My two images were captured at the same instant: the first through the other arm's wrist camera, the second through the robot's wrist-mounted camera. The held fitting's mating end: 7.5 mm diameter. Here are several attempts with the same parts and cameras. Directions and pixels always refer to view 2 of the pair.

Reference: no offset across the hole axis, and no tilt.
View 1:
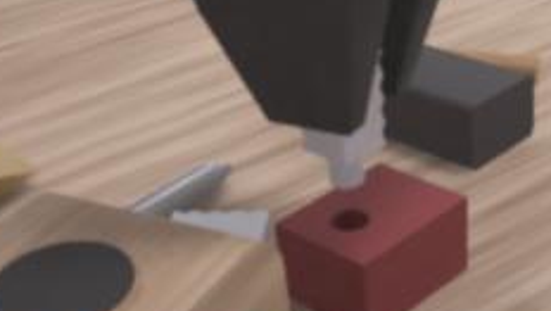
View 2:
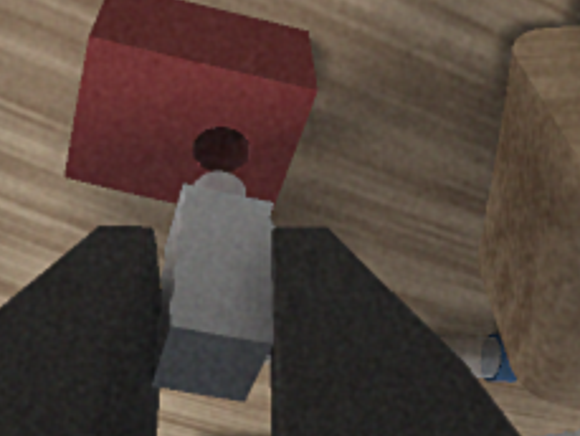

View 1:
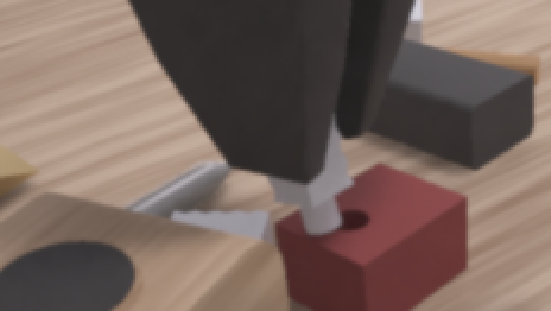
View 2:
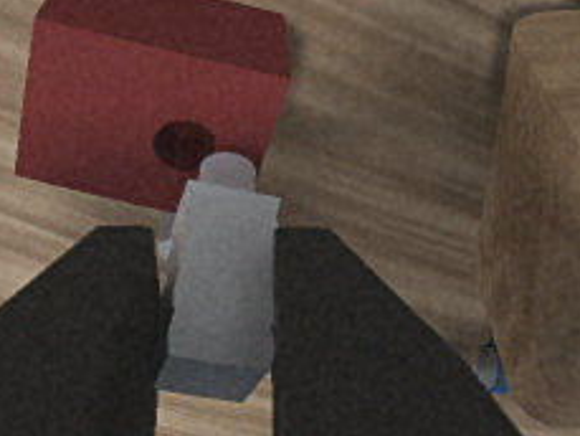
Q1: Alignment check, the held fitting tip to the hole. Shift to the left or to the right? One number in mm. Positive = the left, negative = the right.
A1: 6
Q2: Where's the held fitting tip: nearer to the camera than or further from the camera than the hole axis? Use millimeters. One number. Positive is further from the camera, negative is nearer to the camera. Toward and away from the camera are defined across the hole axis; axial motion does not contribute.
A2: 2
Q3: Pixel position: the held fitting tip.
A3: (228,168)
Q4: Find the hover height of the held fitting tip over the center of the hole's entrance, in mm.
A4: 1

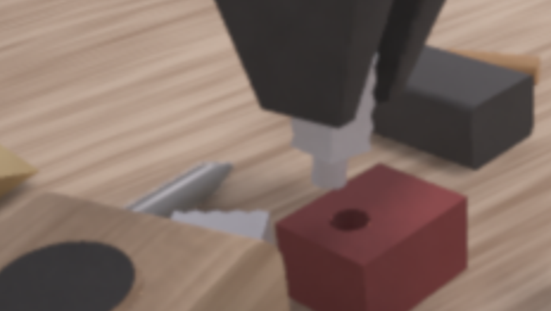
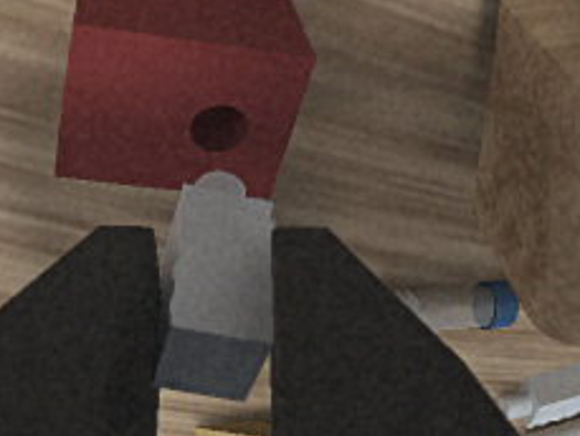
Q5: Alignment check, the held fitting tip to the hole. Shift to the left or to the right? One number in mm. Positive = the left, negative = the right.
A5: -2
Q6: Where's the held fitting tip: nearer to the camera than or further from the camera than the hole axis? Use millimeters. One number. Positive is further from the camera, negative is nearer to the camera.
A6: 5
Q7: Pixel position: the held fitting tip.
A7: (219,191)
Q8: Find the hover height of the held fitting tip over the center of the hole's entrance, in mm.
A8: 8
